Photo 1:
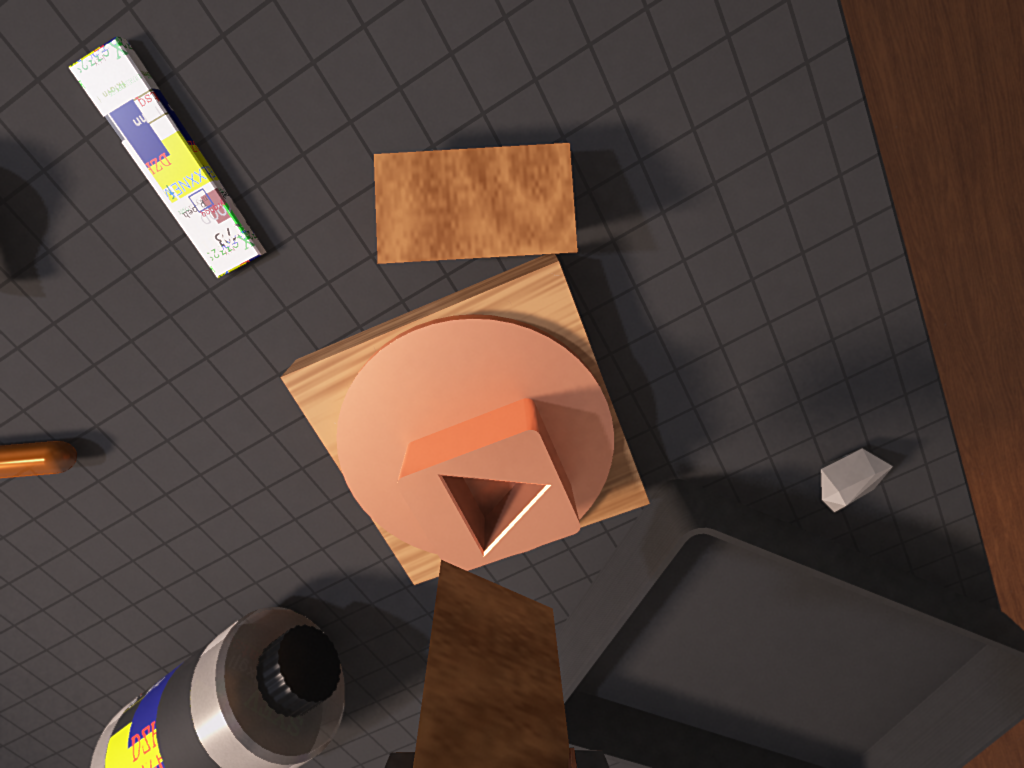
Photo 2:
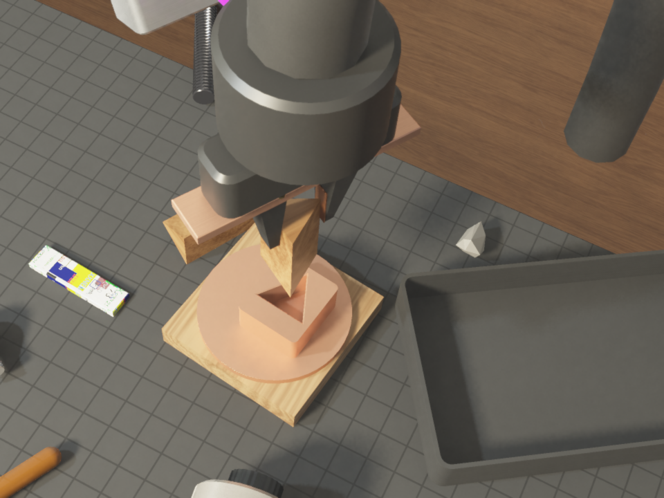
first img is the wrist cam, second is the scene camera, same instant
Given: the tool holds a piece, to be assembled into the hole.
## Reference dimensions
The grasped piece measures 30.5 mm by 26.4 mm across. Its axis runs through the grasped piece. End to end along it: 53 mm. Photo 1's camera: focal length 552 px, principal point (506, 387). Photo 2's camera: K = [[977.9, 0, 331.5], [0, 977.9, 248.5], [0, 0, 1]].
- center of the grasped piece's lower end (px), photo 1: (480, 608)
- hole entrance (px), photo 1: (490, 506)
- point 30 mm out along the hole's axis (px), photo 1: (490, 578)
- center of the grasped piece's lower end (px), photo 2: (289, 268)
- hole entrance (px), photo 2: (288, 296)
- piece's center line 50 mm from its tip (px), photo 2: (291, 217)
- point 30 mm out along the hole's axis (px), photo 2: (290, 270)
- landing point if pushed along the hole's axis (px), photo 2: (287, 301)
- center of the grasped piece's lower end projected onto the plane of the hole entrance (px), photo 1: (482, 512)
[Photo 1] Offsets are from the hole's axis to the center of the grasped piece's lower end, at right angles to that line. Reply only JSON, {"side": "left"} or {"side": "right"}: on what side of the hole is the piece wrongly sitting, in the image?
{"side": "left"}
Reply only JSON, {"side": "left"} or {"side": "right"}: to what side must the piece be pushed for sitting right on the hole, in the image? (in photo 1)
{"side": "right"}
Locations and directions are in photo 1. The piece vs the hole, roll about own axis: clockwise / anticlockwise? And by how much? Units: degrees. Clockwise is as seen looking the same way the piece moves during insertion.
clockwise, 23 degrees
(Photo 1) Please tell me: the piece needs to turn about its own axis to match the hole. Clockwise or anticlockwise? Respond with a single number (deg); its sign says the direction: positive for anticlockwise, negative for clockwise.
23
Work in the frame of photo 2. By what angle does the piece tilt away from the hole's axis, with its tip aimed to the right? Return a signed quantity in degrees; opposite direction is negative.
1
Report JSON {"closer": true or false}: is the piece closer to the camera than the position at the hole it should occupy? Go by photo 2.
{"closer": true}
